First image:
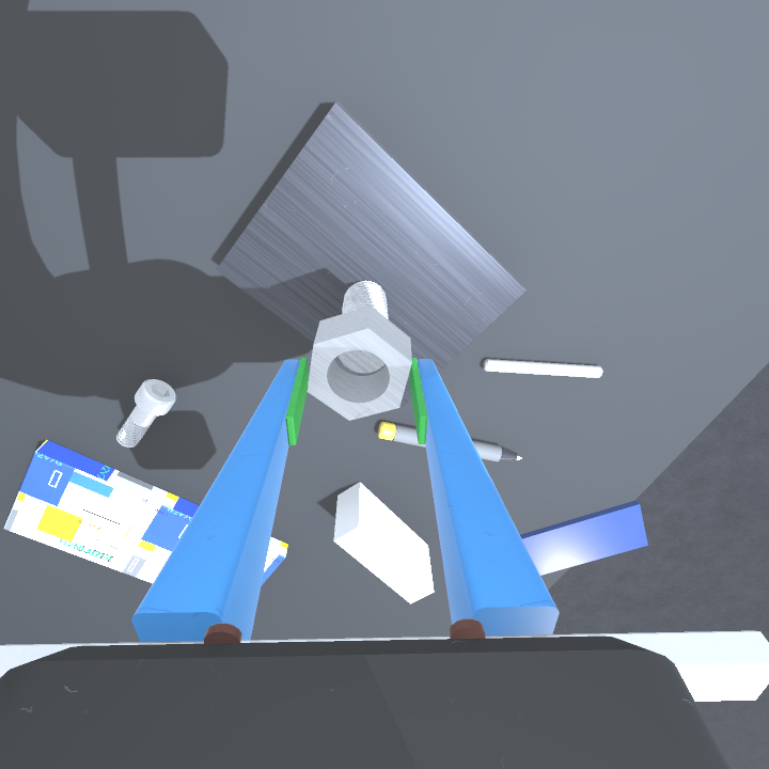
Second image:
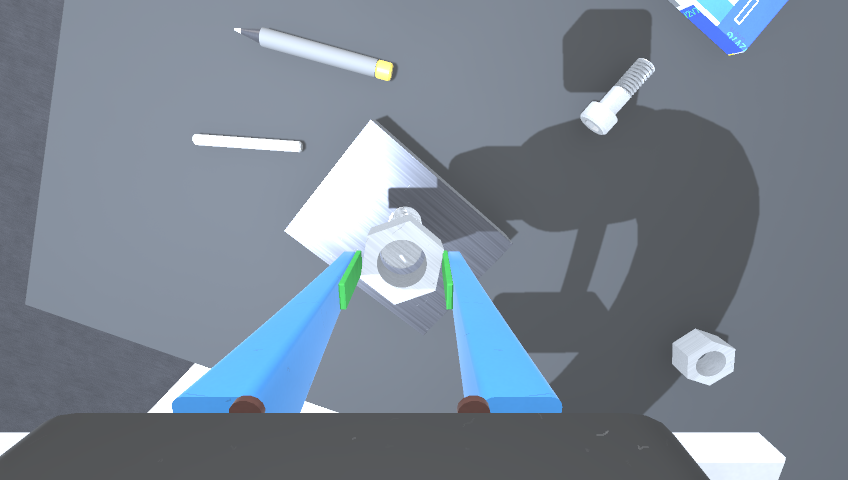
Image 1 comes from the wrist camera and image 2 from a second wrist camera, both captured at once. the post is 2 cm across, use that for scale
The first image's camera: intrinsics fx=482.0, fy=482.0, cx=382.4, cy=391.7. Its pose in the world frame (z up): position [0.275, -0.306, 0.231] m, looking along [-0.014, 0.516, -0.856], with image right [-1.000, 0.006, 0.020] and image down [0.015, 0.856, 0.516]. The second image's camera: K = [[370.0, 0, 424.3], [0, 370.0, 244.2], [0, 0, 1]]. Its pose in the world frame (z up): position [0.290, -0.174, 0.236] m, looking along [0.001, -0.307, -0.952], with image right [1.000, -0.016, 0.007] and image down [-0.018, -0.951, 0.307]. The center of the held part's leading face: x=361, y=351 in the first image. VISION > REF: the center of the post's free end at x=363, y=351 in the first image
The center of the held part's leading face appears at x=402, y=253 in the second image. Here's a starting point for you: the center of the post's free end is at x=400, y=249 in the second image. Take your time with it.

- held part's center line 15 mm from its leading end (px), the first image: x=358, y=374
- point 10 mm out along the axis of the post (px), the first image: x=363, y=363
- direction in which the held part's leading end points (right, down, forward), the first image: [0.02, -0.57, 0.82]
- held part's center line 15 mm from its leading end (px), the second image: x=402, y=262
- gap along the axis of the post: 2.3 mm
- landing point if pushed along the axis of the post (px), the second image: x=402, y=251
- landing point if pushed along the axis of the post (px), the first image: x=361, y=348
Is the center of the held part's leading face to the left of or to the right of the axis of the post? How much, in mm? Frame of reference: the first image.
left, 1.0 mm
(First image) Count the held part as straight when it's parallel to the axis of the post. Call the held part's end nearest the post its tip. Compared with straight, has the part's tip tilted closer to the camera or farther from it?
Closer to the camera.
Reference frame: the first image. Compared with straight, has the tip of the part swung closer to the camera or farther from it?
closer
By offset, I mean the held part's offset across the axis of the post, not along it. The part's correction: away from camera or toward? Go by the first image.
Away from the camera.
